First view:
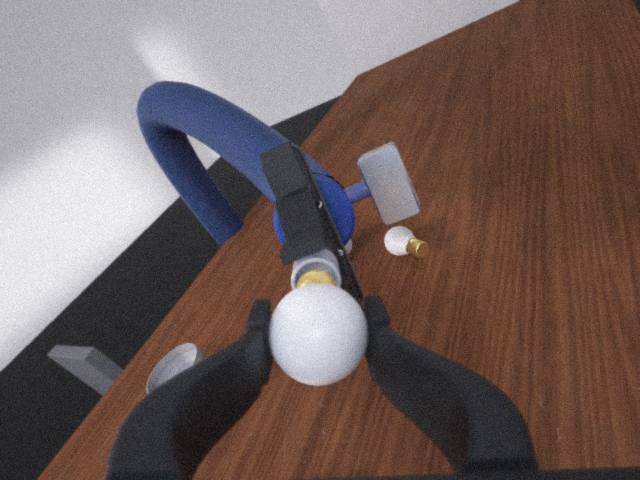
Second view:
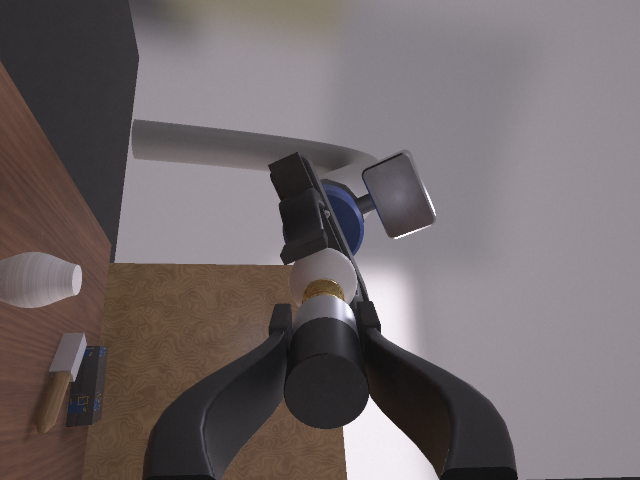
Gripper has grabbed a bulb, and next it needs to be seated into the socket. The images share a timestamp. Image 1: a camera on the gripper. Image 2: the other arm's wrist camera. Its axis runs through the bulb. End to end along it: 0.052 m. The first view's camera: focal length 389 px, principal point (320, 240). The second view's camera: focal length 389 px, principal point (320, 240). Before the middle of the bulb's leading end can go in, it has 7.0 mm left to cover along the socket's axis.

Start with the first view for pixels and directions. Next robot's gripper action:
It's lined up and straight, so push it straight in.
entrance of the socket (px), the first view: (316, 282)
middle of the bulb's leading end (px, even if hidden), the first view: (316, 288)
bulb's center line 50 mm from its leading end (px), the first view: (319, 357)
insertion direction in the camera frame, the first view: [-0.02, -0.26, 0.97]
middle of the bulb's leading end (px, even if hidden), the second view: (323, 315)
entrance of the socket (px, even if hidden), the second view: (324, 323)
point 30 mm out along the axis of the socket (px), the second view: (323, 292)
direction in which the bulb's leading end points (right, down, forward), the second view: [0.00, 0.23, -0.97]
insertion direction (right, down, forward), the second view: [0.00, 0.23, -0.97]
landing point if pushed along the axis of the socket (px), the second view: (324, 323)
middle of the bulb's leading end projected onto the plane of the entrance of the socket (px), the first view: (316, 282)
